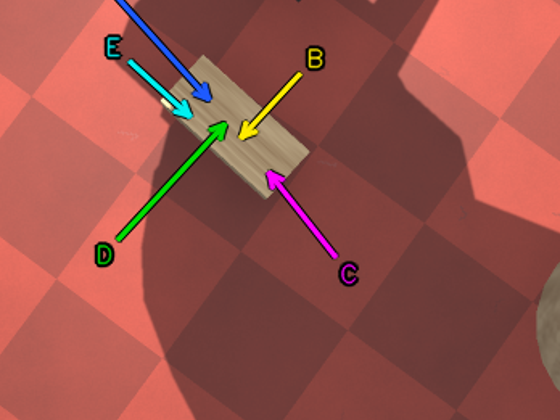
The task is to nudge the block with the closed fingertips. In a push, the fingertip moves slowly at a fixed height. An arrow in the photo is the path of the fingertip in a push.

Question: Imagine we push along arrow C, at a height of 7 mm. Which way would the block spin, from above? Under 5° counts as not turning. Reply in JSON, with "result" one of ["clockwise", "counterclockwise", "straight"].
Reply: {"result": "straight"}

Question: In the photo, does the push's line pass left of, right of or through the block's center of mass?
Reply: Through it

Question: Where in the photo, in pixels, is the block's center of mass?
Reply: (234, 128)
